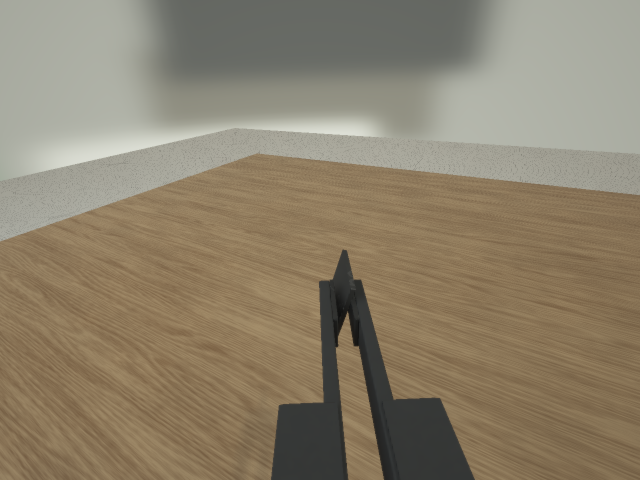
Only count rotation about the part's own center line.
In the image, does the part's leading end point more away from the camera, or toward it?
Away
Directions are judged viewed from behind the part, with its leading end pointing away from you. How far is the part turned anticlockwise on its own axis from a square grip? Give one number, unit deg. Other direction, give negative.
-17
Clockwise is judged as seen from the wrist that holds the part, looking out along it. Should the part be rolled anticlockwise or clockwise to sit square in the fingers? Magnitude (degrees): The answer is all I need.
Anticlockwise, 17 degrees
